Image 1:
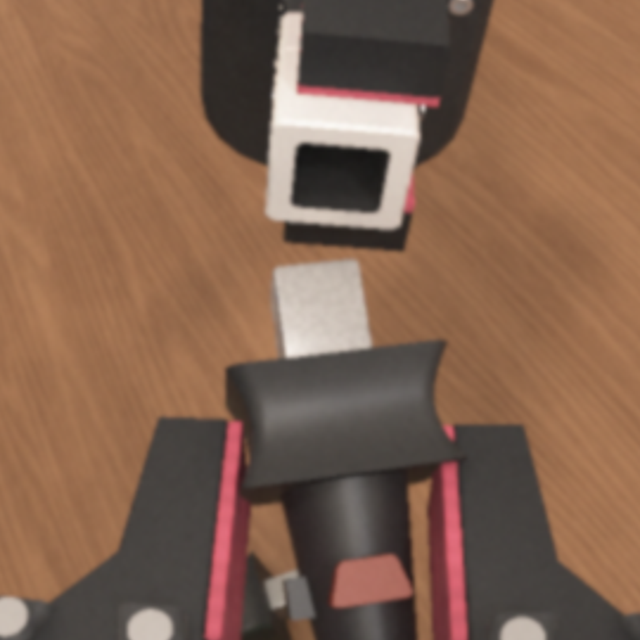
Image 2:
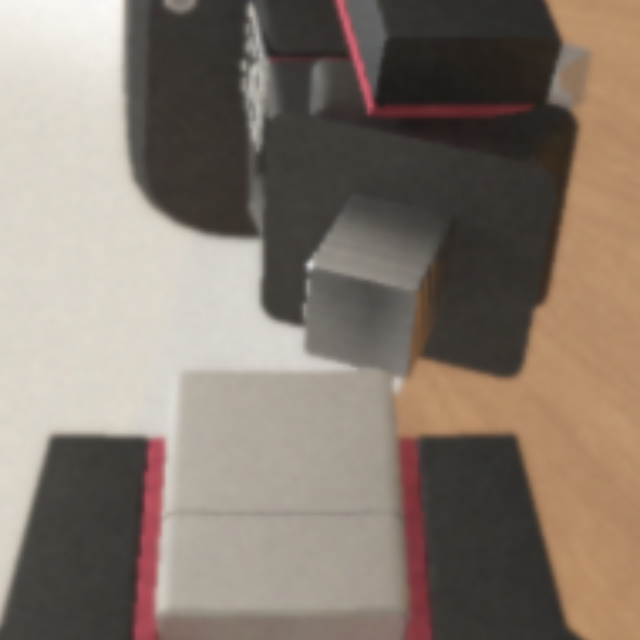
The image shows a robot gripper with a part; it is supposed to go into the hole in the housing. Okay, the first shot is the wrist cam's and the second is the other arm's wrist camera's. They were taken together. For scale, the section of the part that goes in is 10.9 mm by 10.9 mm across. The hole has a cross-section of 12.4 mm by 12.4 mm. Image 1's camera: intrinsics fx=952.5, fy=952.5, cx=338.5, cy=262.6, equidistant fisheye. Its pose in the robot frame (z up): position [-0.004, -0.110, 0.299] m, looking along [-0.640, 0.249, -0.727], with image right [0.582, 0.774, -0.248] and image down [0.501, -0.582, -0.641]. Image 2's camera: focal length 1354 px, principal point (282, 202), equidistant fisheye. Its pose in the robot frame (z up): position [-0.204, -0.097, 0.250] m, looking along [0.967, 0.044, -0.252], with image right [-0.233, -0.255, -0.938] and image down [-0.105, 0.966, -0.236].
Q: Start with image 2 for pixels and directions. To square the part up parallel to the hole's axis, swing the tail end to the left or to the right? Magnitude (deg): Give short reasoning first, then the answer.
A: Tip at (358, 324)
30 mm back along its center line: (438, 176)
If it were straight, that would be at (347, 121)
The difference has a component of 90.8 px to the right
At about 9.01 px/mm, that's 90.8 / 9.01 = 10.1 mm
Its tail end leans asin(10.1 / 30) = 20° that way, so its tip points to the left
Answer: Left, 20 deg

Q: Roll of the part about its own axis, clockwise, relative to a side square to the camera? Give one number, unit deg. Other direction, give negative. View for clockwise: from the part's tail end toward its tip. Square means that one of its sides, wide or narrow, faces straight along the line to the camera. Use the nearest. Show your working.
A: Across its tip, its midline runs from (306, 311) to (411, 337)
Square to the camera, that would run from (309, 297) to (406, 350)
So it's rolled about 18° clockwise
Answer: 18

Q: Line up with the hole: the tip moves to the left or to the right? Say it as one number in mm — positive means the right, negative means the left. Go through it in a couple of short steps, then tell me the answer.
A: Tip at (358, 324), hole at (282, 435)
Gap along the axis ≈ 11.1 mm
Pushed straight in, it lands at (363, 416)
Its miss has a component of 80.6 px to the right
Scale that way ≈ 11.27 px/mm
Offset = 80.6 / 11.27 = 7.2 mm
Answer: -7.2

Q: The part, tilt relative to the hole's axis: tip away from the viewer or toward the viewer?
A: Toward

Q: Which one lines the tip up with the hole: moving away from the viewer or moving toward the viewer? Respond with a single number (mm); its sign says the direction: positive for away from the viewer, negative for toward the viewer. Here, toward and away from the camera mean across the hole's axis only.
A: 2.4

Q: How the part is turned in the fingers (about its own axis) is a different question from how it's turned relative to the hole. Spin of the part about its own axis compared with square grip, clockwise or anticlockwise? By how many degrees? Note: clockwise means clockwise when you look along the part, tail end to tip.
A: Clockwise, 6 deg
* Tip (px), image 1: (312, 275)
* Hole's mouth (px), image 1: (339, 179)
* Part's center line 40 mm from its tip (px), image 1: (358, 584)
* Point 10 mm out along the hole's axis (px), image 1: (337, 235)
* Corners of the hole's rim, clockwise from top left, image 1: (295, 141), (392, 149), (379, 214), (289, 207)
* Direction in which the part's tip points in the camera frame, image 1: [-0.15, -0.94, 0.31]
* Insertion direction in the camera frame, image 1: [0.02, -0.77, 0.64]
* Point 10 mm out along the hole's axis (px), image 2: (282, 351)
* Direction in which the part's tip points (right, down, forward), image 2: [-0.34, 0.48, -0.81]
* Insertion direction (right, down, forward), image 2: [0.00, 0.67, -0.74]
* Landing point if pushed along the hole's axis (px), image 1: (315, 213)

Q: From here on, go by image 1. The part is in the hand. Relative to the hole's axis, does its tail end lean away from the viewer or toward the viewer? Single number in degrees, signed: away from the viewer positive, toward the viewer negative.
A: 21

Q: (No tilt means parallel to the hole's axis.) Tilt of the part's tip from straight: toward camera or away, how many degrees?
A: Toward, 21°
